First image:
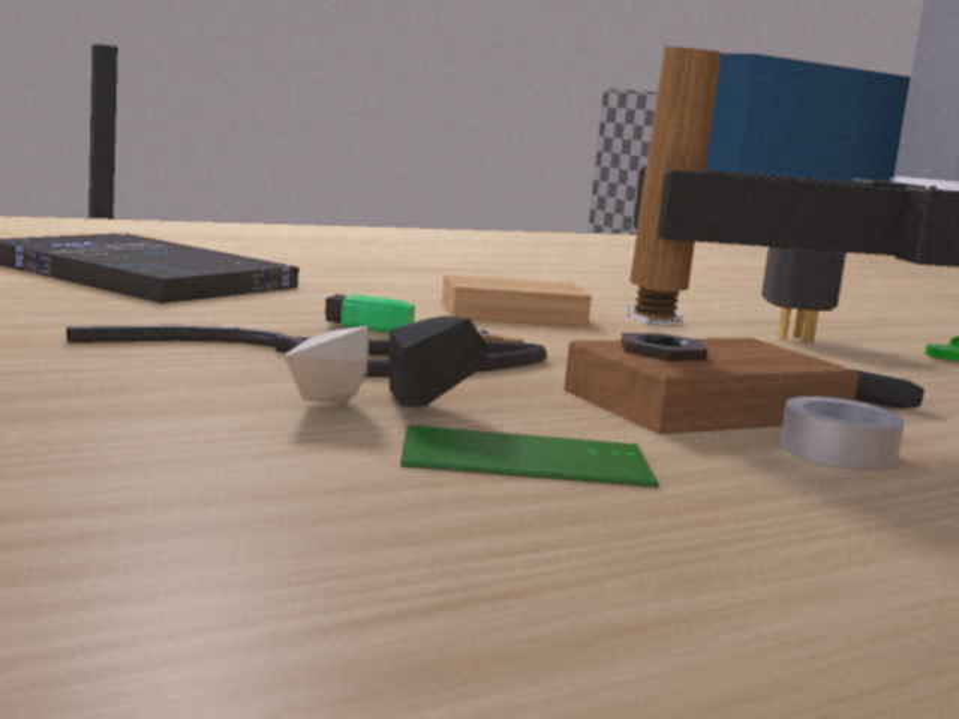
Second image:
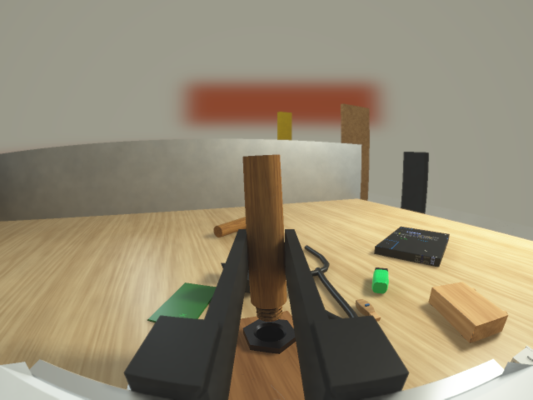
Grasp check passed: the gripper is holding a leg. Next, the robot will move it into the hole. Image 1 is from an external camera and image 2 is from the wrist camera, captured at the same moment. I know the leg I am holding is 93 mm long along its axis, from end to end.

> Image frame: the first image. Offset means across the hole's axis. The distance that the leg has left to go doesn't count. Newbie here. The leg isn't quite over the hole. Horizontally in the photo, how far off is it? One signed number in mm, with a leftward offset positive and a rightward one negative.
+4.4 mm
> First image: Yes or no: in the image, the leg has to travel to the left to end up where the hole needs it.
No
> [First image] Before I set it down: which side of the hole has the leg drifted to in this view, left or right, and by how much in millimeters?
Left, 4.4 millimeters
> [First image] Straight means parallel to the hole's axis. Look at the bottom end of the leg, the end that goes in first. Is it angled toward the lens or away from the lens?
away
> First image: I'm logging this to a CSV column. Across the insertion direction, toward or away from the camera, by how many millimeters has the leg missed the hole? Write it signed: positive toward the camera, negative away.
1.9
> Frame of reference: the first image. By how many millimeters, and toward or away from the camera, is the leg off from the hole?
1.9 mm toward the camera.
